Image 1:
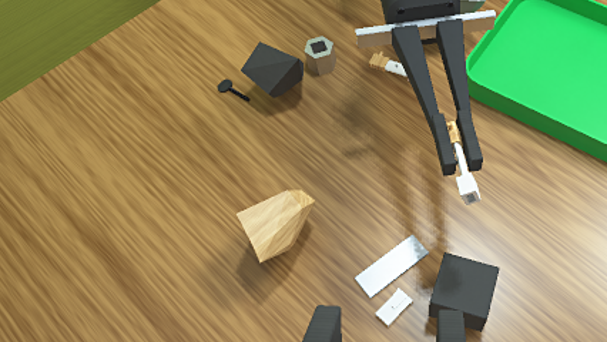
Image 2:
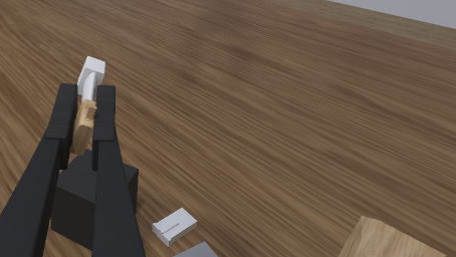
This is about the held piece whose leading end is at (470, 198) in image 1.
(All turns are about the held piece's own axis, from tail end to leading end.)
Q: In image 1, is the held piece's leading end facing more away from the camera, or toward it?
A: Toward
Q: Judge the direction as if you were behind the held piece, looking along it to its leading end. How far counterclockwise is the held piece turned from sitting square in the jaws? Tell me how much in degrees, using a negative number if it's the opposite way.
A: -19
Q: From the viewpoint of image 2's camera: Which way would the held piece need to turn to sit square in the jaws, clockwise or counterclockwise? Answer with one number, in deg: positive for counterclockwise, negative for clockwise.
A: +19
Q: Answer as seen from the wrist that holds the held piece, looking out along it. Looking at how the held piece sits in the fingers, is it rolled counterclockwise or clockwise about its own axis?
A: Clockwise
